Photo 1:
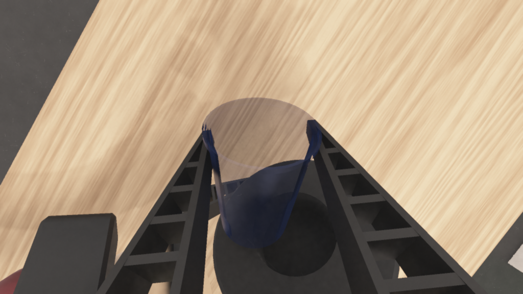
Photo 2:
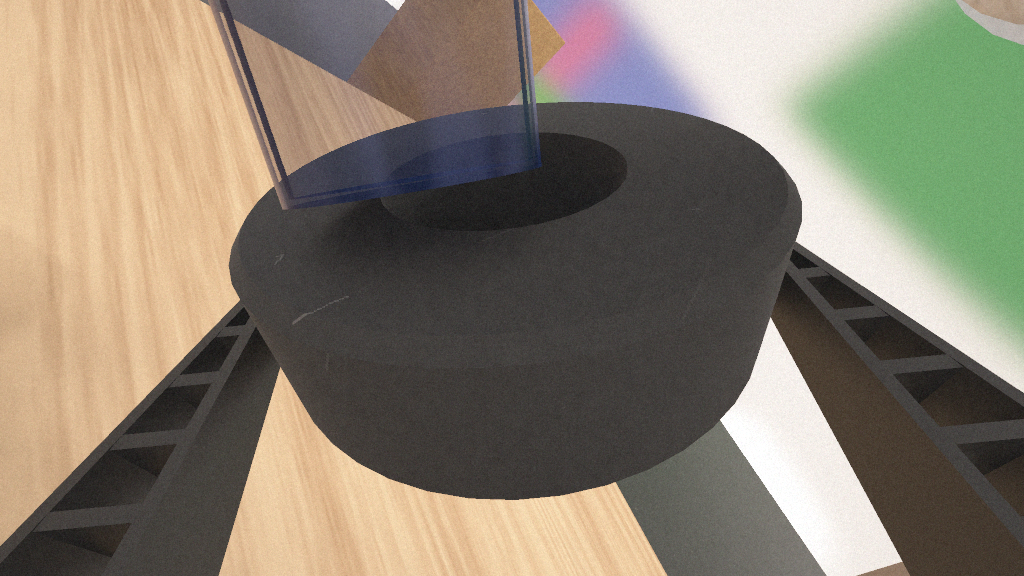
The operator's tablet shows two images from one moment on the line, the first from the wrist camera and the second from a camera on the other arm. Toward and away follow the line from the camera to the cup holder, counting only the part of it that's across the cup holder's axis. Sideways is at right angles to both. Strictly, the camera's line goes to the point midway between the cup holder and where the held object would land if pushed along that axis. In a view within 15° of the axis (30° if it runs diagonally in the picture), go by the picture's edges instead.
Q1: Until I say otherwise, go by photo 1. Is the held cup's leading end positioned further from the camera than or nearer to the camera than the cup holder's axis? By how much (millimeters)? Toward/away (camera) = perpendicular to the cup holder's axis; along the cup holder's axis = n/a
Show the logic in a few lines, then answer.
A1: Photo 1: tip at (254, 216), cup holder at (293, 229)
Photo 2: tip at (417, 185), cup holder at (502, 171)
Let g be the gap along the axis, d the offset away from photo 1's camera, and s the offset to the right in photo 1
s ≈ -15.0 mm
In photo 1 it looks 12.4 mm out along the axis: 0.37 g + 0.92 d + 0.15 s = 12.4
In photo 2 it looks -0.5 mm out along the axis: 0.93 g - 0.04 d + 0.35 s = -0.5
Solving: g = 5.7 mm, d = 13.6 mm
Answer: 13.6 mm further
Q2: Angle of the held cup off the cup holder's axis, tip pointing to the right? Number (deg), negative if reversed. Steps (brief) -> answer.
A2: Tip at (254, 216)
50 mm back along its center line: (260, 144)
If it were straight, that would be at (219, 159)
The difference has a component of 44.0 px to the right
At about 2.68 px/mm, that's 44.0 / 2.68 = 16.4 mm
Its back end leans asin(16.4 / 50) = 19° that way, so its tip points to the left
Answer: -19
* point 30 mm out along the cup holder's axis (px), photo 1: (283, 202)
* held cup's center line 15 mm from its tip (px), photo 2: (392, 66)
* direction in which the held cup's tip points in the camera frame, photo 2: [0.15, 0.94, 0.29]
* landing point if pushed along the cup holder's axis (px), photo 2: (426, 222)
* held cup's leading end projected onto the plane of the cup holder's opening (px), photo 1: (257, 220)
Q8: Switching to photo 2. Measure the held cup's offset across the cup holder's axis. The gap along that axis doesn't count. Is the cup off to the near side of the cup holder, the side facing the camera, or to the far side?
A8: near
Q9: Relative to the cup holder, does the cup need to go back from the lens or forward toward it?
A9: Back from the lens, 15.4 mm.
